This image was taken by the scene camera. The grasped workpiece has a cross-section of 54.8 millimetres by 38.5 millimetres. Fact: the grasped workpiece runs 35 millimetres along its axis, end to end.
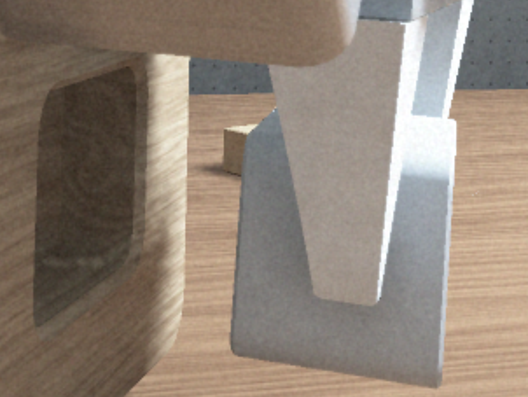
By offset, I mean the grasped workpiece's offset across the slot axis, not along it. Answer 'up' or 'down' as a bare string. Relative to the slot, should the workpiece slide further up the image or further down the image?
up
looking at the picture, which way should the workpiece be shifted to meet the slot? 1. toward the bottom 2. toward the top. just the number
2
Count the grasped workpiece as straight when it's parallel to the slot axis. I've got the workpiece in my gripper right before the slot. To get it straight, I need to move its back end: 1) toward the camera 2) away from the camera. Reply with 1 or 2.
1
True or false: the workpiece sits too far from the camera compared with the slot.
True
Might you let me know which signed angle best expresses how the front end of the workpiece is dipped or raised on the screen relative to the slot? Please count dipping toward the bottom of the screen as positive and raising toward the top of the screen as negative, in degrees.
-1.8°
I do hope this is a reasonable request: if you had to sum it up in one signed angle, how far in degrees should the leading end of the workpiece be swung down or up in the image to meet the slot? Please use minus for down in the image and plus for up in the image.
-1.8°
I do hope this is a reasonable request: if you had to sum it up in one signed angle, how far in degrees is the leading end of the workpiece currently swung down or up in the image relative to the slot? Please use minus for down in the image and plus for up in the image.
+1.8°
